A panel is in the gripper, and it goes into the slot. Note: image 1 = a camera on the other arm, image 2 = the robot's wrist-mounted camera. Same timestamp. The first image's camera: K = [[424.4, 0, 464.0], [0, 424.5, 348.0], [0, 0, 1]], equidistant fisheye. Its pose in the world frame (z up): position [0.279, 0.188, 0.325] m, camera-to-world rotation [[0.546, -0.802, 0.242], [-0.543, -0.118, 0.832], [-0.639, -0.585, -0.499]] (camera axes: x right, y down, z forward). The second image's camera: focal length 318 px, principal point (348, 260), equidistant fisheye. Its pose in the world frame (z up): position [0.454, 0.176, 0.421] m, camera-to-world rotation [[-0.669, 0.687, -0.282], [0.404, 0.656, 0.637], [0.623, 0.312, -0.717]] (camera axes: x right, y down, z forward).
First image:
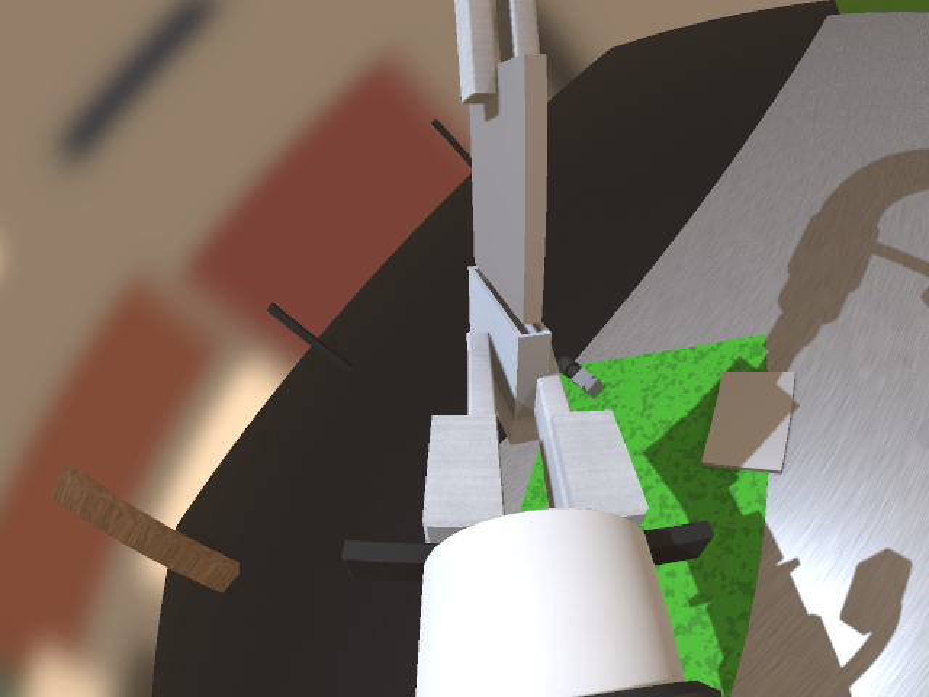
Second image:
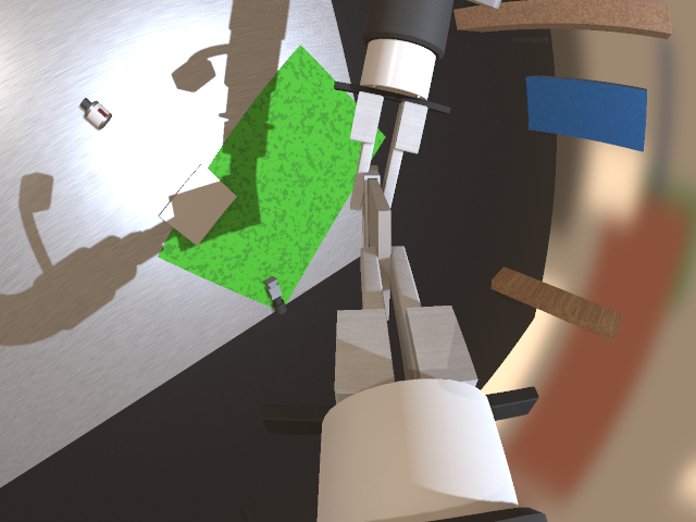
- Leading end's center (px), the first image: (502, 287)
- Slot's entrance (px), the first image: (503, 293)
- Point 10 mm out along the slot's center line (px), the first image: (503, 270)
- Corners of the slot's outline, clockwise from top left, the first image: (474, 267), (489, 266), (542, 331), (522, 333)
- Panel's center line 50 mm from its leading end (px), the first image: (501, 163)
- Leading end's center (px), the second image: (373, 221)
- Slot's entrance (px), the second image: (372, 220)
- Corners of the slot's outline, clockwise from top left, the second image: (367, 178), (377, 178), (377, 258), (368, 259)
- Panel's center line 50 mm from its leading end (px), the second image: (378, 245)
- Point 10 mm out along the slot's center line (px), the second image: (373, 224)
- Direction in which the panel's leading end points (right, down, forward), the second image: [0.01, -0.43, 0.90]
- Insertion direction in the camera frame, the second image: [0.01, -0.42, 0.91]
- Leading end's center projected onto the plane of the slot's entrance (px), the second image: (373, 220)
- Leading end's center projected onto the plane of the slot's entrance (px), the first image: (502, 293)
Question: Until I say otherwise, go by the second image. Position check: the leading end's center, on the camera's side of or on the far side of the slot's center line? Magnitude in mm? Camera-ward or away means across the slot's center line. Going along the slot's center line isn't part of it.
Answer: 0 mm
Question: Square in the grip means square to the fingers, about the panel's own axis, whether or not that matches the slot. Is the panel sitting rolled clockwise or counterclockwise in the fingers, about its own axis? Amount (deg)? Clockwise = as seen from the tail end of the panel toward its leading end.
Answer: 0.0°
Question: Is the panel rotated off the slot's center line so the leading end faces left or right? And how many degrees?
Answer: Left, 0.1°
